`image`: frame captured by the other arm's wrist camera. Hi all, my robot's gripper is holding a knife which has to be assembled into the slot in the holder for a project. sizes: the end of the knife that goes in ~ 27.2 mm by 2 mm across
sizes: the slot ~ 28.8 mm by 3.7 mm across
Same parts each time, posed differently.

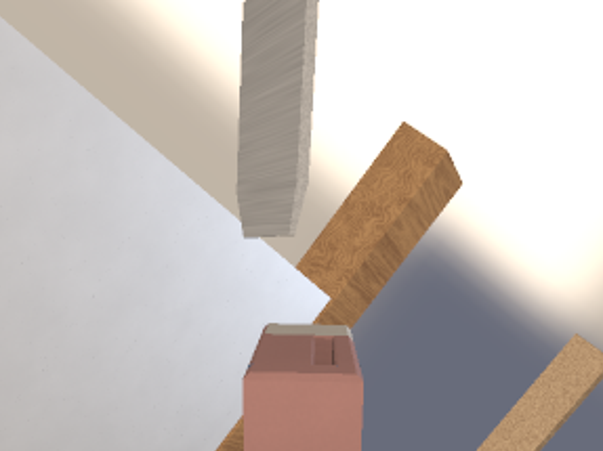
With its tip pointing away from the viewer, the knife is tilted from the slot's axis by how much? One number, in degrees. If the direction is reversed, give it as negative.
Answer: -6

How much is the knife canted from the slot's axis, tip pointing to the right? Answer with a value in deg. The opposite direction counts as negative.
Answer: -3
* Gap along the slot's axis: 19.8 mm

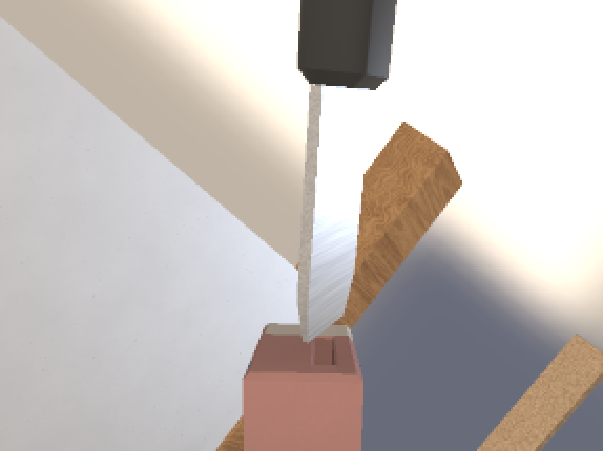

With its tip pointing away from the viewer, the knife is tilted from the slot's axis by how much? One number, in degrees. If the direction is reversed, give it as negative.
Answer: 7

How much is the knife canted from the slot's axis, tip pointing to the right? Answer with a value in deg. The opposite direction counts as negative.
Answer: -3
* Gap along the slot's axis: 3.9 mm

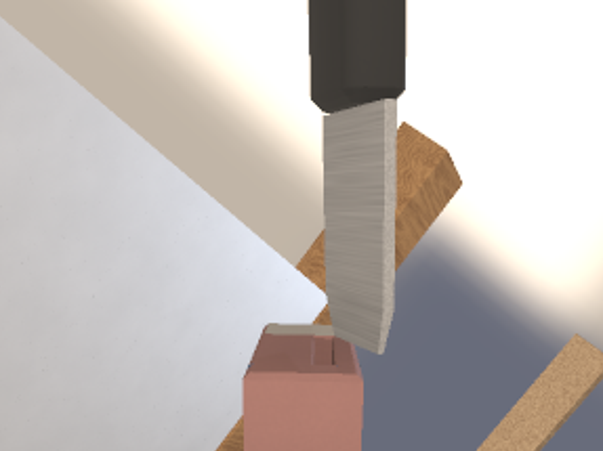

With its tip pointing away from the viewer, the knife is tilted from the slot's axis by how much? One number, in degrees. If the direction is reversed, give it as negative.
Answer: 0

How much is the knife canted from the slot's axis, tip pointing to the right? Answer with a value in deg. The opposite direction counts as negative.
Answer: 2
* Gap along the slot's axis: 1.0 mm

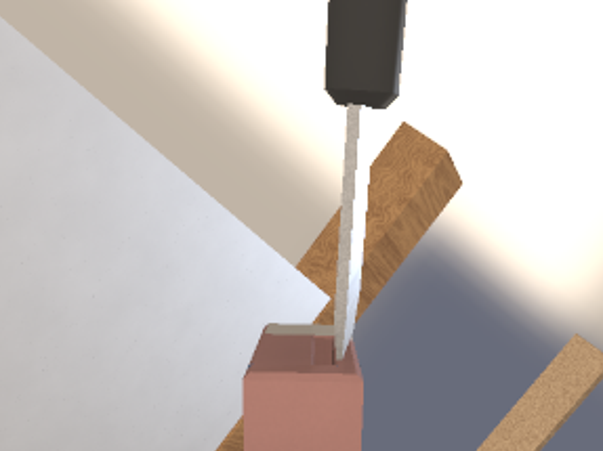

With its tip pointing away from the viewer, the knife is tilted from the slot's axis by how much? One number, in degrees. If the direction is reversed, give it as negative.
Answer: 5

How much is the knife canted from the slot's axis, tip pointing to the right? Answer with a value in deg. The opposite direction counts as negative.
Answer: -2
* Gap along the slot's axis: 1.0 mm

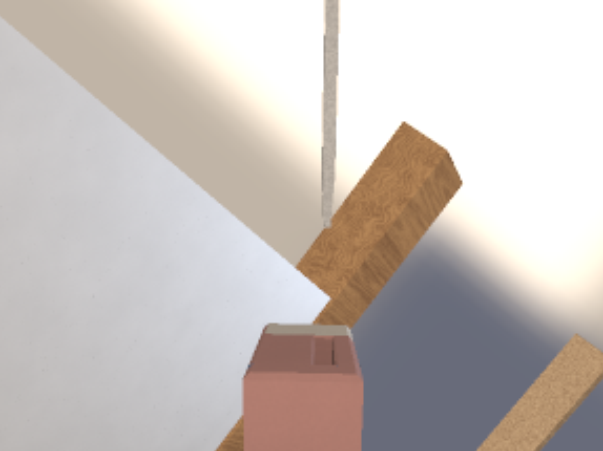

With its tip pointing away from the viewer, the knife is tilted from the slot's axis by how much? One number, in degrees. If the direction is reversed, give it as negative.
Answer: 0

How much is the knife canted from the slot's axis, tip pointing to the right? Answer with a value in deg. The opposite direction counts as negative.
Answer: 0
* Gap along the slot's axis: 21.9 mm

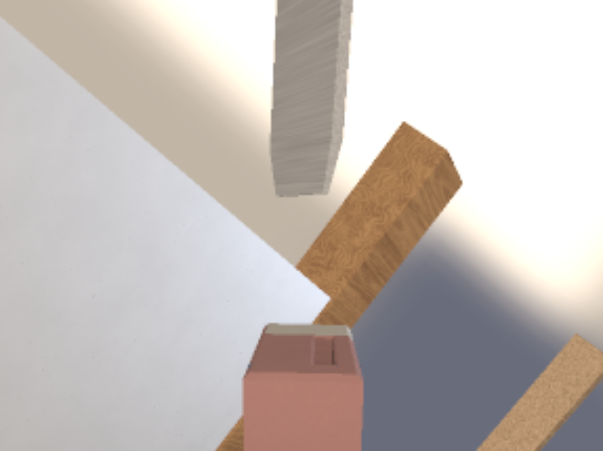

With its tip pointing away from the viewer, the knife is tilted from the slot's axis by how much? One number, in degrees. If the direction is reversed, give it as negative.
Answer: -4

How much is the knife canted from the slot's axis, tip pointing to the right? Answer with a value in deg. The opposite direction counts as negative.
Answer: -3
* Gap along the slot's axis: 26.8 mm

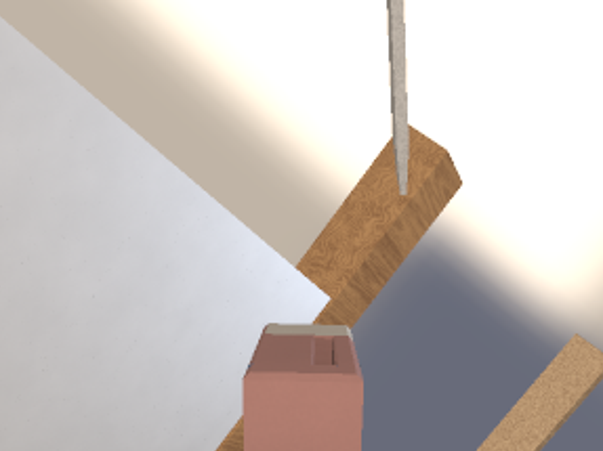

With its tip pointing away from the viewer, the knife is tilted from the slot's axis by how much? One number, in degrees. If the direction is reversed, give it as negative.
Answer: 9

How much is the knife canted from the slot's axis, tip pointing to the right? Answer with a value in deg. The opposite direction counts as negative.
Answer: 6
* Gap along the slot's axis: 29.0 mm

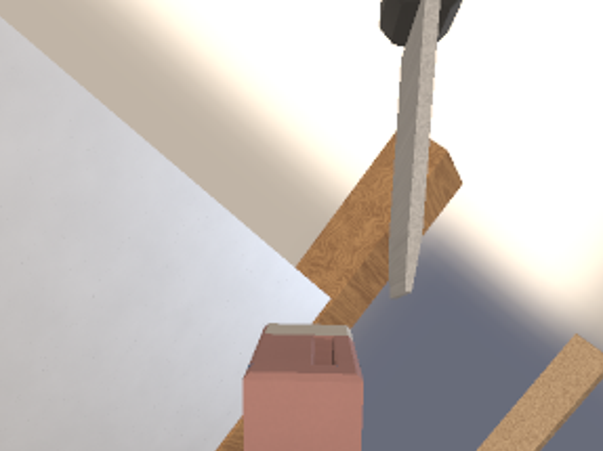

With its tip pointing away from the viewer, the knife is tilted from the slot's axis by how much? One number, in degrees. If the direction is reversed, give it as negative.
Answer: -10

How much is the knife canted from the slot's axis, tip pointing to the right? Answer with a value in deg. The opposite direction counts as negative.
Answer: -1
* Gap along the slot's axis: 11.9 mm
